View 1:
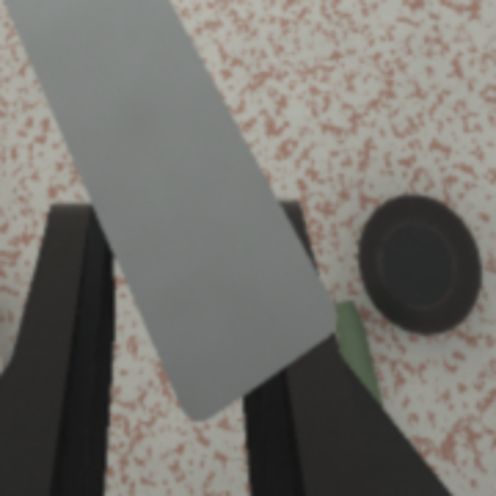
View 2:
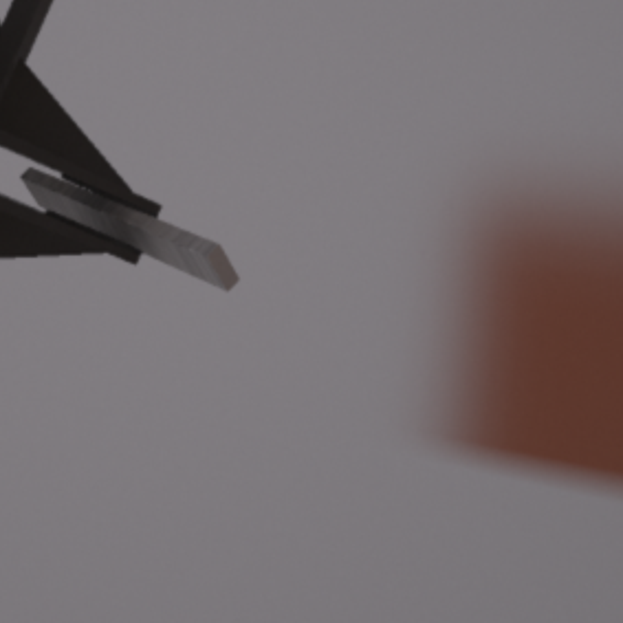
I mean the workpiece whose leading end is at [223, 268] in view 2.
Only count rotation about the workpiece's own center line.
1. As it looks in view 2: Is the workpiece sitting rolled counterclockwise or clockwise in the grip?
Clockwise
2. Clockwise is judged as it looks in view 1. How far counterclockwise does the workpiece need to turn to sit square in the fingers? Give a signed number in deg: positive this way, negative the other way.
-28
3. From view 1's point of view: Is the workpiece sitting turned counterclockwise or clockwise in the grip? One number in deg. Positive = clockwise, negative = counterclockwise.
-28
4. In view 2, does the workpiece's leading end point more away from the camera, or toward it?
Toward
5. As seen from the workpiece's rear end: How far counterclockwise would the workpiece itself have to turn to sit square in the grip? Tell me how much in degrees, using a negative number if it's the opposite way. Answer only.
-28
